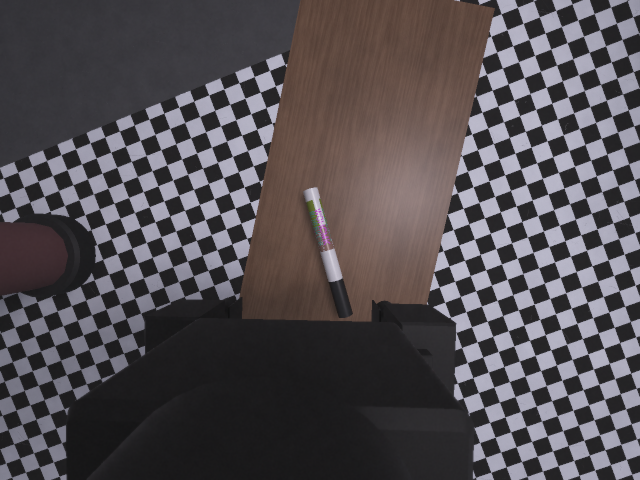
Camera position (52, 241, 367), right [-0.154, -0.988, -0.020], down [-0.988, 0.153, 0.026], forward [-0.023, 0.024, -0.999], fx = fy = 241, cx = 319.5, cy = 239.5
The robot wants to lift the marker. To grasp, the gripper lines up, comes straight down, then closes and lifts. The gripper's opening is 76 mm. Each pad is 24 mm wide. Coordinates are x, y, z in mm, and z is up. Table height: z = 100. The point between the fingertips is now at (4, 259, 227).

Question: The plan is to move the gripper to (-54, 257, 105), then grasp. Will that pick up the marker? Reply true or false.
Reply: false

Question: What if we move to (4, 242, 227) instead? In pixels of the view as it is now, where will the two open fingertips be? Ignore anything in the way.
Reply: (271, 312) and (400, 315)

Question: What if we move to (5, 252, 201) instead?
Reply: (265, 301) and (374, 304)

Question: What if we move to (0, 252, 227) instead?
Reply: (255, 323) and (384, 326)

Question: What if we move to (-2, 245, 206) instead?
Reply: (274, 311) and (387, 313)

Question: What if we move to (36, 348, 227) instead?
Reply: (88, 285) and (214, 288)

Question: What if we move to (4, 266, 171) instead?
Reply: (257, 294) and (350, 296)

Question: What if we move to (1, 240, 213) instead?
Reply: (279, 310) and (397, 313)

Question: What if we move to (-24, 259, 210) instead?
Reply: (257, 350) and (373, 353)
